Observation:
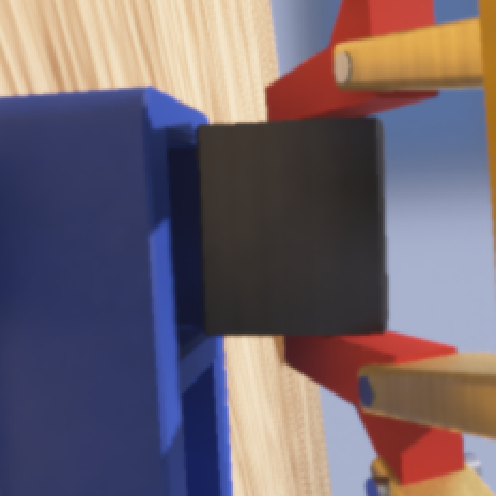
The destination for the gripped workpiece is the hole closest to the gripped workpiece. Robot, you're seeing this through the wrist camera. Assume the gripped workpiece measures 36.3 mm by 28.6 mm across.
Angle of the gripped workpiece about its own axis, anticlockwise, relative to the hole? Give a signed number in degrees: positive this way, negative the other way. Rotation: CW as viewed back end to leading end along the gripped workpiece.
1

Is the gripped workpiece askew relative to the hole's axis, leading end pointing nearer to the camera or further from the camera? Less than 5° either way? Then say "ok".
ok

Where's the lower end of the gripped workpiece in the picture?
[217, 227]

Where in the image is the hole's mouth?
[194, 239]

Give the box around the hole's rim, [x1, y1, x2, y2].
[167, 133, 216, 353]

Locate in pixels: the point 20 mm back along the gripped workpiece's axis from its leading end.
[322, 224]

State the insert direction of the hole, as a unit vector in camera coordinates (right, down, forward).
[-0.99, 0.05, 0.10]

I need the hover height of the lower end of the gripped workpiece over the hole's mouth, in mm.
4

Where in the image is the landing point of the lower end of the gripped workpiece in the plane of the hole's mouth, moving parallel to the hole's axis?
[194, 228]
